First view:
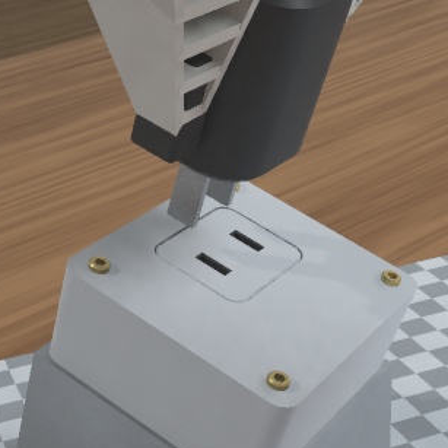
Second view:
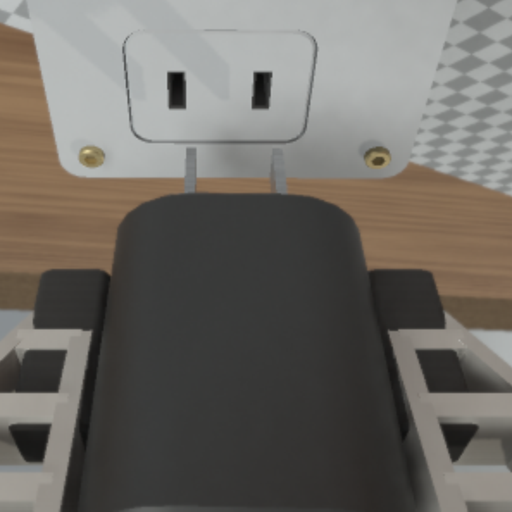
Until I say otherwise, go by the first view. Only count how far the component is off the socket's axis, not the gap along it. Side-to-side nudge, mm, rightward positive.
8.6 mm

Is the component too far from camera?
Yes

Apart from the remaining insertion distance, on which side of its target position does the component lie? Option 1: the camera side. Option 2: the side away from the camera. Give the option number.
2

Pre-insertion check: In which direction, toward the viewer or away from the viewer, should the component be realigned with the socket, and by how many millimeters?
Toward the viewer, 1.5 mm
